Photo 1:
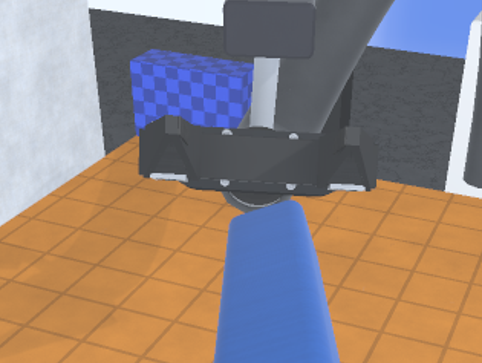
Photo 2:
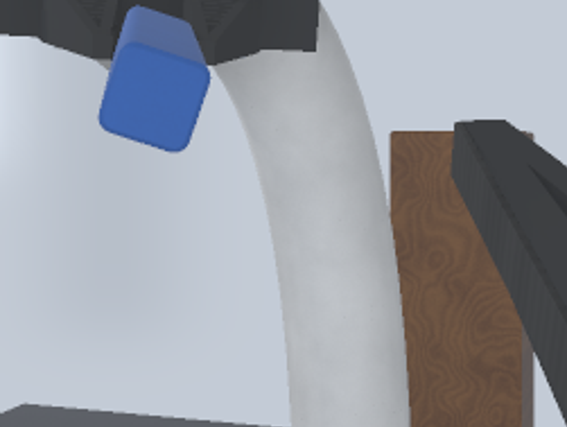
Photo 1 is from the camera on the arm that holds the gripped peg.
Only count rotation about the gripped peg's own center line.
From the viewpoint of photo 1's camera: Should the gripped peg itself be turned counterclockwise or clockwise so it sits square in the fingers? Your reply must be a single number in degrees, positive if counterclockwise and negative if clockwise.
-15

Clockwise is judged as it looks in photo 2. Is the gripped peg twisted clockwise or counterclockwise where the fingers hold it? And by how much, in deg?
15° clockwise

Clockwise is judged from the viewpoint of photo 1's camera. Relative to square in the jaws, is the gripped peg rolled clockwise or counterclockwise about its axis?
Counterclockwise

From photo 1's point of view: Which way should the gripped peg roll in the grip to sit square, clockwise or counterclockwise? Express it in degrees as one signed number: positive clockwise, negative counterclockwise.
15
